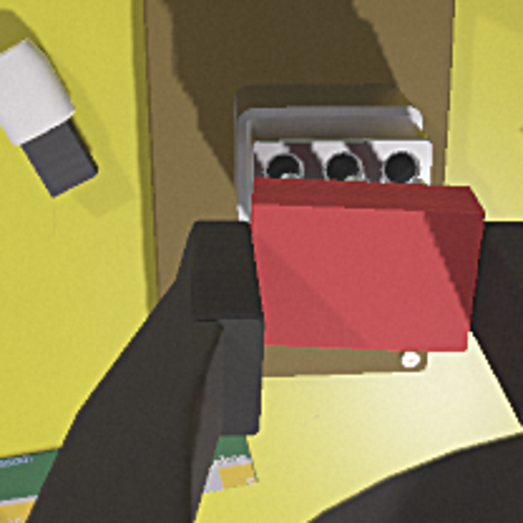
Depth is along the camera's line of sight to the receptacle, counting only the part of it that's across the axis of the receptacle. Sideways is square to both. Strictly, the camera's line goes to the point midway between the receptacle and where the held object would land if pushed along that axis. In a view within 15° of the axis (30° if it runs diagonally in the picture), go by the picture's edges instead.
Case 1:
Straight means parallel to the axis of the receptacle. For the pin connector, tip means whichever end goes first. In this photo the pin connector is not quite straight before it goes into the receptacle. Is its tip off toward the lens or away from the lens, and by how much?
Away from the lens, 4°
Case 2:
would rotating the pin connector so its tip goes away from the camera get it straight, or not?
no
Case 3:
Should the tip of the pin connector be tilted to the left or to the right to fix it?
The tip should be tilted to the left.
